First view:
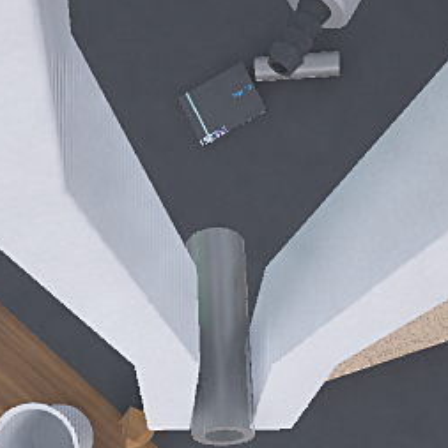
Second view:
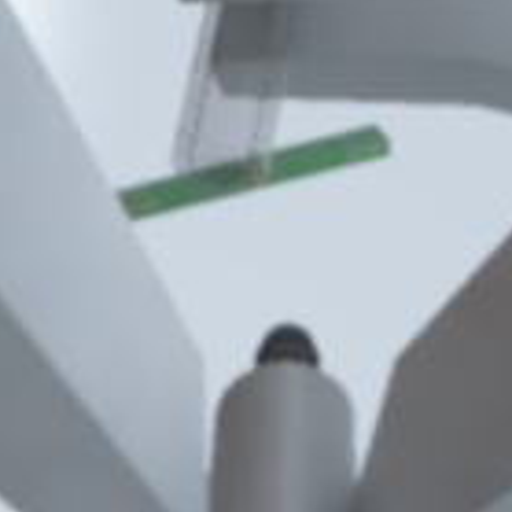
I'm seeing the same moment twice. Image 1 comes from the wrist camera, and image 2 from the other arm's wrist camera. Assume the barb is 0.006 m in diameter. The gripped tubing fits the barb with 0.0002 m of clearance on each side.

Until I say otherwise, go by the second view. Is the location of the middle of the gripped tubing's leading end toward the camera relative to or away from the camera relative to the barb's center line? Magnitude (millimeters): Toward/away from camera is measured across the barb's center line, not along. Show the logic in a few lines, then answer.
The second view: leading end at (217, 170), barb at (287, 345)
The first view: leading end at (215, 241), barb at (279, 67)
Let g be the gap along the axis, d the offset away from the second view's camera, and s the offset to the right in the second view
s ≈ -8.0 mm
In the second view it looks 17.5 mm out along the axis: 0.51 g - 0.86 d - 0.04 s = 17.5
In the first view it looks 29.7 mm out along the axis: 0.91 g + 0.17 d - 0.37 s = 29.7
Solving: g = 29.8 mm, d = -2.3 mm
Final answer: Toward, 2.3 mm
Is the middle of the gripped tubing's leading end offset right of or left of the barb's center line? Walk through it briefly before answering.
Leading end at (217, 170), barb at (287, 345)
Gap along the axis ≈ 29.7 mm
Pushed straight on, it lands at (201, 316)
Its miss has a component of 88.6 px left
Scale that way ≈ 11.05 px/mm
Offset = 88.6 / 11.05 = 8.0 mm
Final answer: Left
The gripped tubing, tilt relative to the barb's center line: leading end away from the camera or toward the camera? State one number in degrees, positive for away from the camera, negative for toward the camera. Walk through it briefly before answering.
Leading end at (217, 170)
10 mm back along its center line: (235, 87)
If it were straight, that would be at (222, 129)
The difference has a component of 49.9 px toward the camera
At about 9.0 px/mm, that's 49.9 / 9.0 = 5.5 mm
Its tail end leans asin(5.5 / 10) = 33° that way, so its leading end points away from the camera
Final answer: 33
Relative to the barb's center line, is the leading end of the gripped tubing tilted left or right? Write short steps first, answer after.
Leading end at (217, 170)
10 mm back along its center line: (235, 87)
If it were straight, that would be at (222, 129)
The difference has a component of 11.5 px right
At about 9.48 px/mm, that's 11.5 / 9.48 = 1.2 mm
Its tail end leans asin(1.2 / 10) = 7° that way, so its leading end points left
Final answer: Left
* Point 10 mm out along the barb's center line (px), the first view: (250, 118)
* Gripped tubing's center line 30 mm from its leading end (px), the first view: (222, 404)
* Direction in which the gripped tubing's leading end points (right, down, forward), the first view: [-0.01, -0.93, 0.37]
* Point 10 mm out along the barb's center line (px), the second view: (289, 291)
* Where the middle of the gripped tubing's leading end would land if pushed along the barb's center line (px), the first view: (298, 97)
